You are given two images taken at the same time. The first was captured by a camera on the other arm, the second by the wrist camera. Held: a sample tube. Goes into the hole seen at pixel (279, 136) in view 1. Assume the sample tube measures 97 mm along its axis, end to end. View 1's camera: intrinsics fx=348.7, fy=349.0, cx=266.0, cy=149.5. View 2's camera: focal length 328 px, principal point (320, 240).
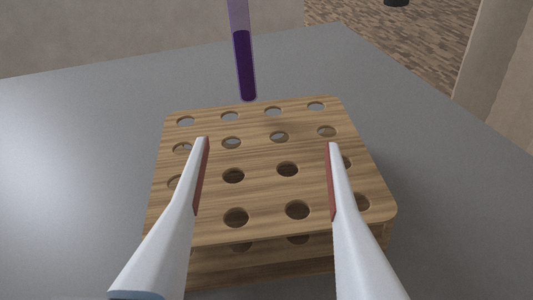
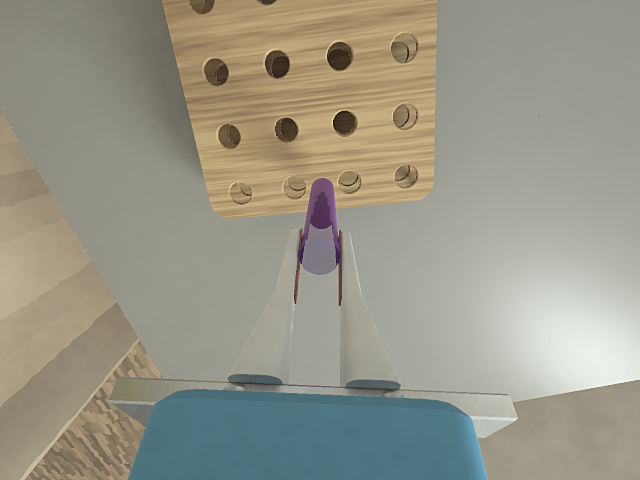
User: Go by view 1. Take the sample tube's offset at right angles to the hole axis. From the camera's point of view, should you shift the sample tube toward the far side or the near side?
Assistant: The near side
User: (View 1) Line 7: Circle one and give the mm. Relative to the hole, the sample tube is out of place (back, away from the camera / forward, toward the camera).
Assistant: Back, away from the camera, 34.9 mm
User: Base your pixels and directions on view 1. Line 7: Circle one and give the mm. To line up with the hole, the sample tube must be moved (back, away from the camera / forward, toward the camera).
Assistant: Forward, toward the camera, 34.9 mm
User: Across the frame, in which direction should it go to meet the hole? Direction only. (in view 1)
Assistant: right
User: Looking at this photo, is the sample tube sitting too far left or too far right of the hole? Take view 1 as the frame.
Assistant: It's sitting too far left.
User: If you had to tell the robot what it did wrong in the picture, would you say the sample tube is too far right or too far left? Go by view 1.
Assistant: I'd say it's too far left.
